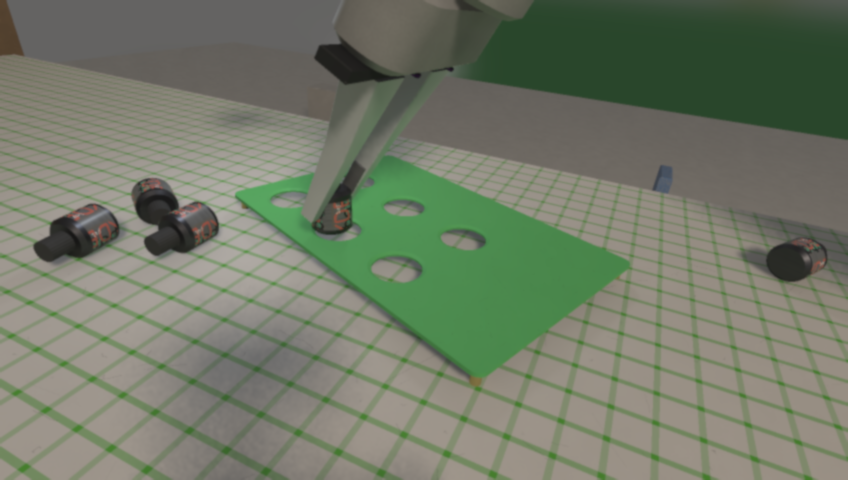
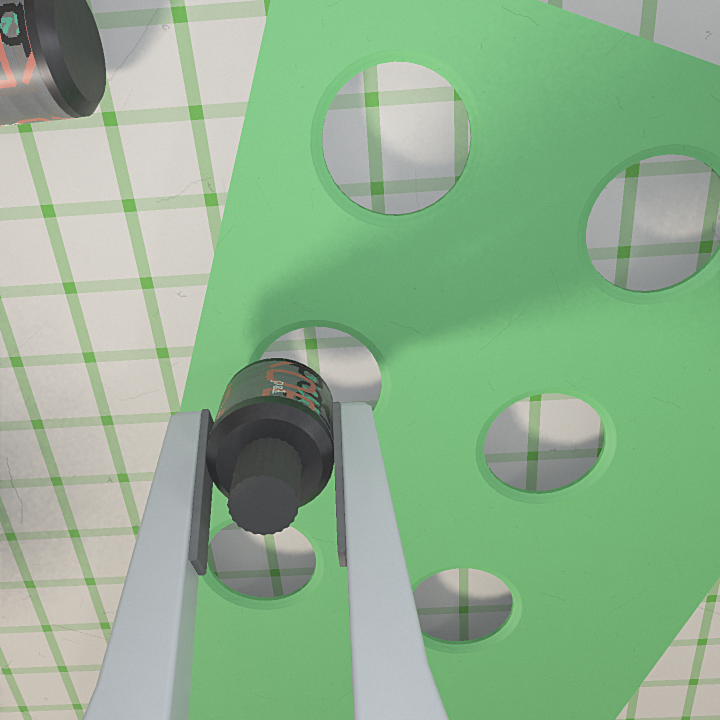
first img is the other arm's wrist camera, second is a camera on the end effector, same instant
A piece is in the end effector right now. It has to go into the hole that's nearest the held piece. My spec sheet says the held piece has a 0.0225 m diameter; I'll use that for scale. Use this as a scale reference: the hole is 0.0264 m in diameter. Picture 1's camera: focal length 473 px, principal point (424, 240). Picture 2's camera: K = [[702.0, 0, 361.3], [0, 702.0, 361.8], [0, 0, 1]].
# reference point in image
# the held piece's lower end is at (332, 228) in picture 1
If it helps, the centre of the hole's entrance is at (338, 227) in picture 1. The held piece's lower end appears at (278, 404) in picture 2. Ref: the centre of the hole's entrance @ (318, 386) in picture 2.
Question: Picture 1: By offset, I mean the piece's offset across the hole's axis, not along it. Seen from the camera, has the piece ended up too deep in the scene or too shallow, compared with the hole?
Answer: Too shallow
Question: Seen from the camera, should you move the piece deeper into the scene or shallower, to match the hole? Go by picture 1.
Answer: Deeper
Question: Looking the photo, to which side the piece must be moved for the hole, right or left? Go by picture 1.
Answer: Right
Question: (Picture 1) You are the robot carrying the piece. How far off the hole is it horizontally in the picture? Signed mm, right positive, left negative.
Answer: -3.3 mm
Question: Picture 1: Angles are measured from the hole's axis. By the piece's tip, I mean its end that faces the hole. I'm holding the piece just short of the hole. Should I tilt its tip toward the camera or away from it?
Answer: Away from the camera.
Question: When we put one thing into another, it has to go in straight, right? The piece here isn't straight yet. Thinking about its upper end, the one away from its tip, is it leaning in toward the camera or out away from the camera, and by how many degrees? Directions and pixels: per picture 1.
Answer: Out away from the camera, 5 degrees.
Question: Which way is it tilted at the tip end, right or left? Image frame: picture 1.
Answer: right
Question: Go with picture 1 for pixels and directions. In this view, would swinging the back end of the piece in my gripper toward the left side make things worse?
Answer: Yes
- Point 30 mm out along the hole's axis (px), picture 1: (337, 179)
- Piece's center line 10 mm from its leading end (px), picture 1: (331, 211)
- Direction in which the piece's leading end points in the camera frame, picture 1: [-0.03, 0.91, 0.42]
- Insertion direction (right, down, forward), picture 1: [-0.07, 0.87, 0.49]
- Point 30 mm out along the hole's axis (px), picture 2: (307, 473)
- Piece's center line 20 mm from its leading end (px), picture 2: (271, 454)
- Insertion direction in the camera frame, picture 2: [0.01, -0.46, 0.89]
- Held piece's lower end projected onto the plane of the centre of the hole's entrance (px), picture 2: (281, 395)
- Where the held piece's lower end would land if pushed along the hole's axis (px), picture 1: (332, 234)
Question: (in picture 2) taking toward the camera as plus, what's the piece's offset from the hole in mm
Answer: -3.5 mm
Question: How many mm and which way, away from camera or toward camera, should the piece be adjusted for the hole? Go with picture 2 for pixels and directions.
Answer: 3.5 mm toward the camera.
